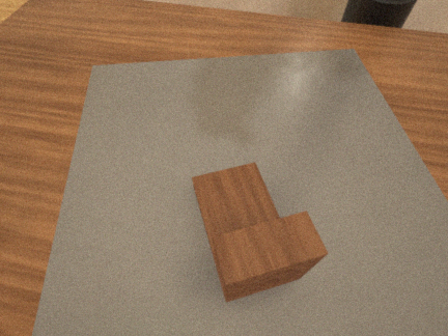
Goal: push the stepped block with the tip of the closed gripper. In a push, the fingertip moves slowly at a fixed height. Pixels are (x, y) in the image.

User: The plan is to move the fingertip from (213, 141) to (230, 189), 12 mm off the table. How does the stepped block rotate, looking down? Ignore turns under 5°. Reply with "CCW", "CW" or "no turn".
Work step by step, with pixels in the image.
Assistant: In the image, it goes mostly down.
The center of mass is at (250, 237). Projected to the push's height, it's at (249, 241).
The push's line passes through the center of mass.
Pushing down, through the center of mass, slides it with almost no turn.
Answer: no turn
